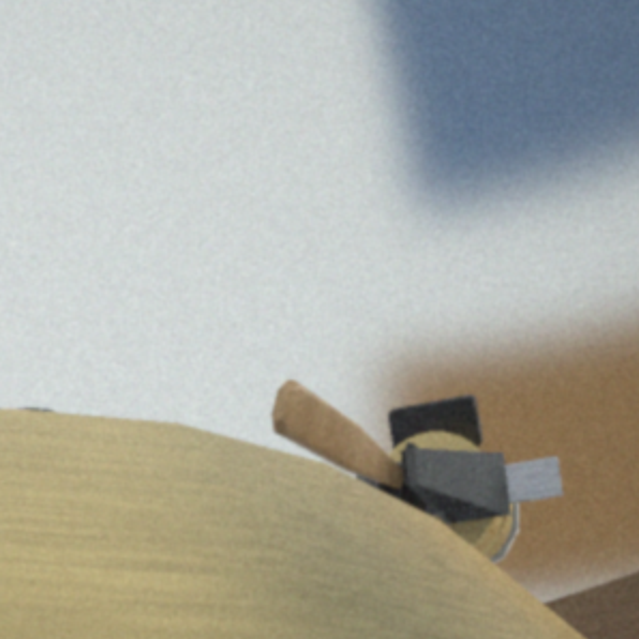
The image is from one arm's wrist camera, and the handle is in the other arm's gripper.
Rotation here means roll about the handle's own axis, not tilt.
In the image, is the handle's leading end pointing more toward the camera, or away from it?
toward
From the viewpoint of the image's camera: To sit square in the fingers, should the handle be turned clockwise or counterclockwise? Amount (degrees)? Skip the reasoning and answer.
20° counterclockwise
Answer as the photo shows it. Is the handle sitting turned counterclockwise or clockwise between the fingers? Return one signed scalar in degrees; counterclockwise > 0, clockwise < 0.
-20
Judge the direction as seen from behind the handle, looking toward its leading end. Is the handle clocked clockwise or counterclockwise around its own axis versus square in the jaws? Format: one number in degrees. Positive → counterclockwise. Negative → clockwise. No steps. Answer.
20
